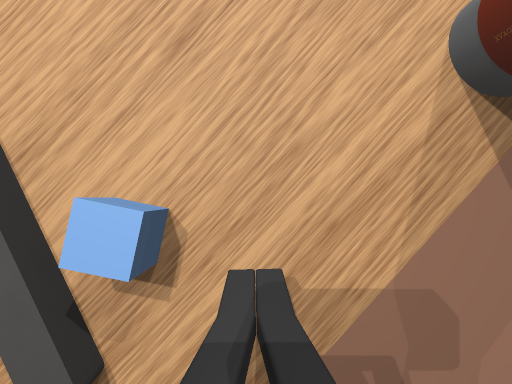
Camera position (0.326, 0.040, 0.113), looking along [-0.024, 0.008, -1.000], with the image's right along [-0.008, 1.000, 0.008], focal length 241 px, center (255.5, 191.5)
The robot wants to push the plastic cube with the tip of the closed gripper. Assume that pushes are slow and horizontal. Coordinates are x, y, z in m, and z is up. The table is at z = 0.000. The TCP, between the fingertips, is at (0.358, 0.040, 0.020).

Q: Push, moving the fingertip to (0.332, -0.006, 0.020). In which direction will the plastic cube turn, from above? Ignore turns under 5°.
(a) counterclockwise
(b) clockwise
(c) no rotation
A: a
